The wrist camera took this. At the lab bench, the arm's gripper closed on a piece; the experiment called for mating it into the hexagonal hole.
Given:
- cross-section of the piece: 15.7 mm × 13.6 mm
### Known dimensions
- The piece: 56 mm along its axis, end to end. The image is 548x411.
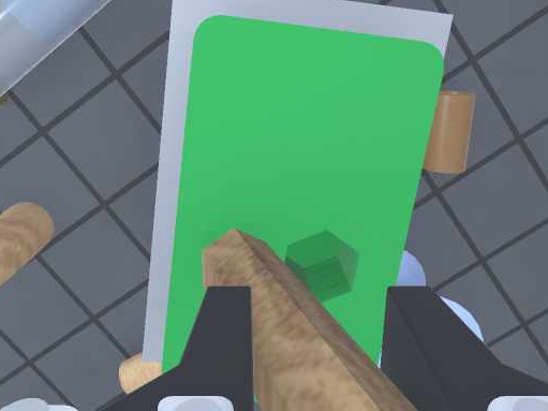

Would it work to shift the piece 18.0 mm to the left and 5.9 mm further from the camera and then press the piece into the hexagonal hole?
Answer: Not yet. That move goes the wrong way. Tilt the piece's rear end 18° to the left, pivoting on its tip. Turn it 7° clockwise, as seen from its rear end. Shift the piece 18.0 mm to the right and 5.9 mm further from the camera. Then slide it straight in.
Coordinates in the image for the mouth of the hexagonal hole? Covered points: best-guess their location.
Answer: x=320, y=268
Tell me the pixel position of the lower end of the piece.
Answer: x=234, y=263
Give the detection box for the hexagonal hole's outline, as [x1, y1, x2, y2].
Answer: [282, 231, 358, 303]
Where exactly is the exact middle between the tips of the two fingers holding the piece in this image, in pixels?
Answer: x=316, y=348
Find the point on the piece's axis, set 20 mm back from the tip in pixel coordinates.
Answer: x=268, y=313
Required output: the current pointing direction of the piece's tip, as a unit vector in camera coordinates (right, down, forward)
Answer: [-0.31, -0.21, 0.93]
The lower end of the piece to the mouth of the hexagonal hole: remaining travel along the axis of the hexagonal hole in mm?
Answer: 3.6 mm
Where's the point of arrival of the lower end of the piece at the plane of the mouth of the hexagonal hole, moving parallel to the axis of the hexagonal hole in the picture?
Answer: x=234, y=255
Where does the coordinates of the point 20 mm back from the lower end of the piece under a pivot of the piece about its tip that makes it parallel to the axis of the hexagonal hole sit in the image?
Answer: x=231, y=318
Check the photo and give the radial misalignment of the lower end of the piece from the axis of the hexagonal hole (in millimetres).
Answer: 19.0 mm
